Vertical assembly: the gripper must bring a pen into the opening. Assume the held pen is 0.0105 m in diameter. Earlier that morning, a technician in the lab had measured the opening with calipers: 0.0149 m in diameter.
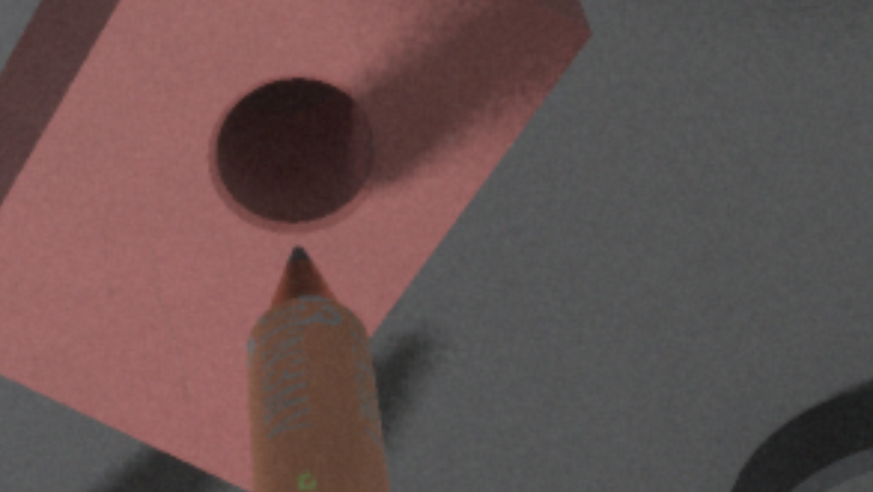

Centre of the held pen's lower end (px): [298, 250]
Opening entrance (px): [295, 156]
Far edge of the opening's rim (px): [302, 226]
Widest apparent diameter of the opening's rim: 160 px
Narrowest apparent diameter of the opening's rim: 144 px

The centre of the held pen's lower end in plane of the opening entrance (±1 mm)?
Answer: No
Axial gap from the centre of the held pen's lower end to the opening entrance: 9.6 mm
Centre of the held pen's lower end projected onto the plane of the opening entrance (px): [293, 200]
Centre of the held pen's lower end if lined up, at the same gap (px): [300, 205]
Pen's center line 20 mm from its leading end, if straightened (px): [309, 369]

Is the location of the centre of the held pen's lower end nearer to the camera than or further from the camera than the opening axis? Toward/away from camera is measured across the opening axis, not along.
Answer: Further

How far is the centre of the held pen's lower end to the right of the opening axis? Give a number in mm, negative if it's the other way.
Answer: -0.6
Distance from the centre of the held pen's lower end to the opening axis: 4.6 mm
